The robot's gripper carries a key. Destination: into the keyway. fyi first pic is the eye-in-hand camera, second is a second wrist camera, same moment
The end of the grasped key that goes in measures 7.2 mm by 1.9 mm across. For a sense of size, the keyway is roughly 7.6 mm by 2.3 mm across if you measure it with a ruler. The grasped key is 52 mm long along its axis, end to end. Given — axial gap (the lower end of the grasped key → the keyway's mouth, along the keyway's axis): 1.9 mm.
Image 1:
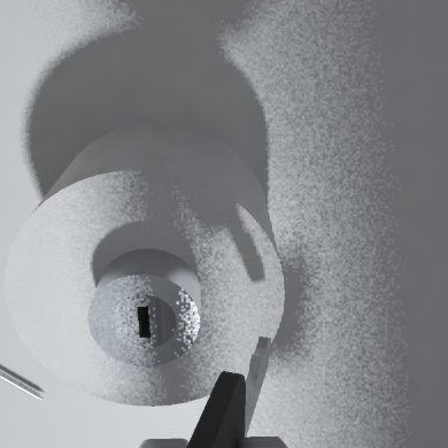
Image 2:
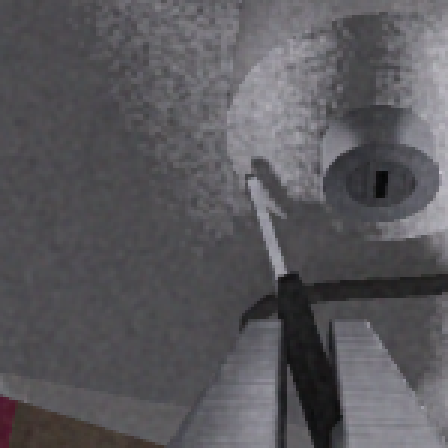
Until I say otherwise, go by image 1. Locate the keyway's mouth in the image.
(143, 322)
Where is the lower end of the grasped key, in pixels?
(266, 342)
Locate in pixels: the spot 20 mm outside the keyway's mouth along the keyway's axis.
(128, 399)
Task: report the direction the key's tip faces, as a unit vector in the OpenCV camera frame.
[0.27, -0.23, 0.94]
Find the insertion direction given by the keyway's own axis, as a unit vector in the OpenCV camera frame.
[-0.02, -0.36, 0.93]
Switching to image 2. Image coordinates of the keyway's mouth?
(381, 185)
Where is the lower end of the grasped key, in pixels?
(248, 177)
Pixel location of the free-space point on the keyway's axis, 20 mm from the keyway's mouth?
(388, 271)
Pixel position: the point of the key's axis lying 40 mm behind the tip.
(310, 377)
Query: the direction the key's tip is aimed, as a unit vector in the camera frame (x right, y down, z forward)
[-0.28, -0.84, 0.46]
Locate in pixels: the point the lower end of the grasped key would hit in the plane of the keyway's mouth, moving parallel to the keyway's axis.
(249, 170)
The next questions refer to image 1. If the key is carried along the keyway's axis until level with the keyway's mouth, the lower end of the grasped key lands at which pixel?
(265, 335)
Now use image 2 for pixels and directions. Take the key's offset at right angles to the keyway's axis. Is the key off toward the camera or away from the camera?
toward the camera
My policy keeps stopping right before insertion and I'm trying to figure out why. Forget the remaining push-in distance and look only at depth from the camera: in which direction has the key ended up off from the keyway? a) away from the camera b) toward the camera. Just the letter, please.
b
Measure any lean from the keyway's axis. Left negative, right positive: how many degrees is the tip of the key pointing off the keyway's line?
-16°
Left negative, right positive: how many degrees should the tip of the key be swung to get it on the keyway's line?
16°
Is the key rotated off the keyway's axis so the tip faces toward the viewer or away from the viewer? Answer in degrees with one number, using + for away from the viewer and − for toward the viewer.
-8
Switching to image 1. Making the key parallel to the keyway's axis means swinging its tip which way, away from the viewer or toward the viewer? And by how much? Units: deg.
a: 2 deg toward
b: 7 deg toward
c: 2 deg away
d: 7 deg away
b
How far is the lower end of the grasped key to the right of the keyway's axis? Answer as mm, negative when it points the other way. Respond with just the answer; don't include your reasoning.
25
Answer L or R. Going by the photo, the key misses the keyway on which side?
R
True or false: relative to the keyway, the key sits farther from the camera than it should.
True
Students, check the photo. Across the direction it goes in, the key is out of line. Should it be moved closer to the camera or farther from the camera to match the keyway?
Closer
